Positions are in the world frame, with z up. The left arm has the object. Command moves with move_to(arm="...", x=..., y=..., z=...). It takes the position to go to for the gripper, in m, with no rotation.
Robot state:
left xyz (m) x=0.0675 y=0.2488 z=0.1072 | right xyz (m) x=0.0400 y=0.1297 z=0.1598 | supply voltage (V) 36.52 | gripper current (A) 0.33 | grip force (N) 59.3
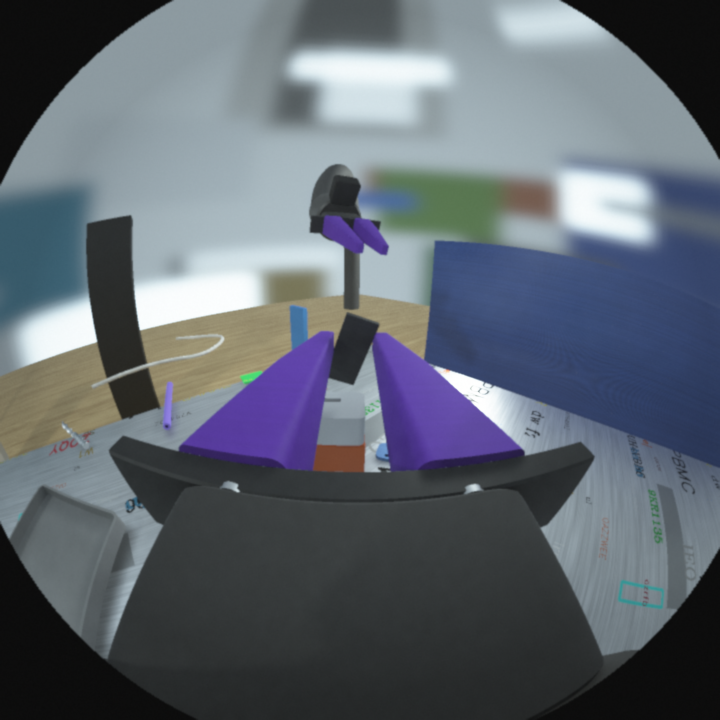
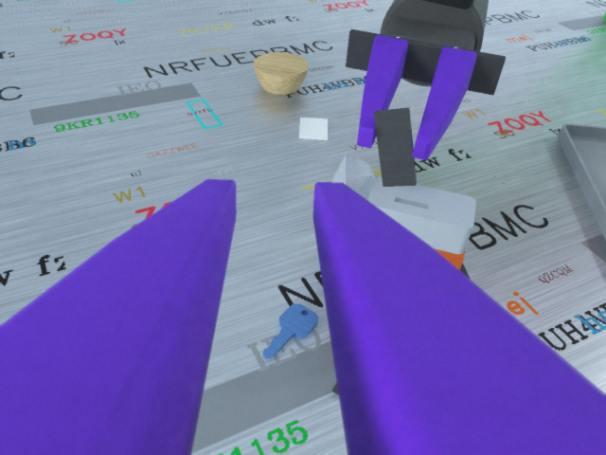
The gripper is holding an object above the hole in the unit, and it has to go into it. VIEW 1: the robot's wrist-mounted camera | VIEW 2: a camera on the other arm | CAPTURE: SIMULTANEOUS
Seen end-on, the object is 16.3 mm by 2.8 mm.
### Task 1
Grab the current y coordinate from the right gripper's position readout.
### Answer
0.1297 m
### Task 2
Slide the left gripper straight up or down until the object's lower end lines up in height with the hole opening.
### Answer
move_to(arm="left", x=0.0675, y=0.2488, z=0.0961)
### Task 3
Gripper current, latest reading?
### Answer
0.33 A
